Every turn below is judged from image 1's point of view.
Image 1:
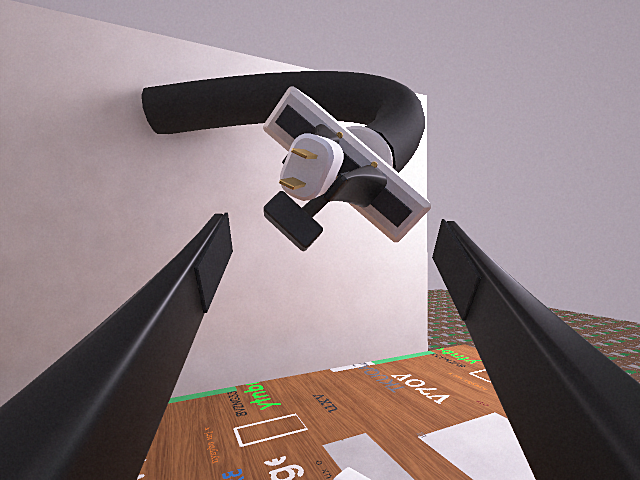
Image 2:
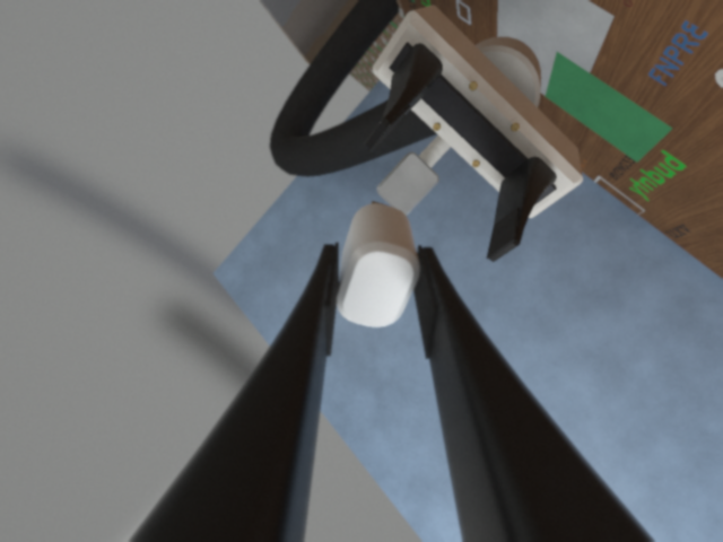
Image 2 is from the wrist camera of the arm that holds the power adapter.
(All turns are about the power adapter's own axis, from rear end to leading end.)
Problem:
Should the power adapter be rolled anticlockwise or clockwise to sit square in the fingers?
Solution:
Clockwise
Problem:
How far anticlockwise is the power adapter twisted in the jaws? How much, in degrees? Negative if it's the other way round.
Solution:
+15
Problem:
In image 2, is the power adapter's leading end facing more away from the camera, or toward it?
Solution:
Away
